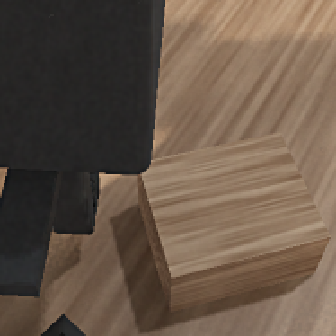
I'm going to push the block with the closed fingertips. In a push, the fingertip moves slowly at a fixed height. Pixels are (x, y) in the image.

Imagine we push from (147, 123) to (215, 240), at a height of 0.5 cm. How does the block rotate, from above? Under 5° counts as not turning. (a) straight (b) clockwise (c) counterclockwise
c
